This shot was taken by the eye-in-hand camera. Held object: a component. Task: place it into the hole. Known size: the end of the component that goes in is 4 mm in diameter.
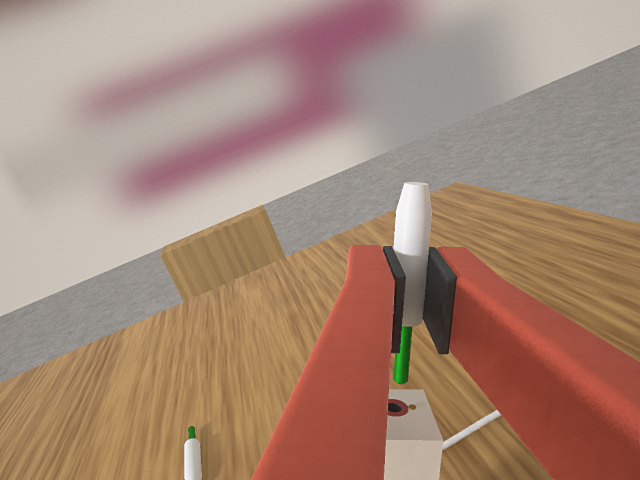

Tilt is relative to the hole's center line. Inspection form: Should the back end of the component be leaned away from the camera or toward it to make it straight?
The back end should be leaned 3° toward the camera.
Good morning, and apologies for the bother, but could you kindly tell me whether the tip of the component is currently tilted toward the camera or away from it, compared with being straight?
Toward
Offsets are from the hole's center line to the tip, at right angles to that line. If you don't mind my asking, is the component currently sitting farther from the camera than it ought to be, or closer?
farther
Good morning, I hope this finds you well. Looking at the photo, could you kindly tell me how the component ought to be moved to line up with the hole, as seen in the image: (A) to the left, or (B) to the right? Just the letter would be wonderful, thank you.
A
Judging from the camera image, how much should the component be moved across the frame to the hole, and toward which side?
1.2 mm toward the left
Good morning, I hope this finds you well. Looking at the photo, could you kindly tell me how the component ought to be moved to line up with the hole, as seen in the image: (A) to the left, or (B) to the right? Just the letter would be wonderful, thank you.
A
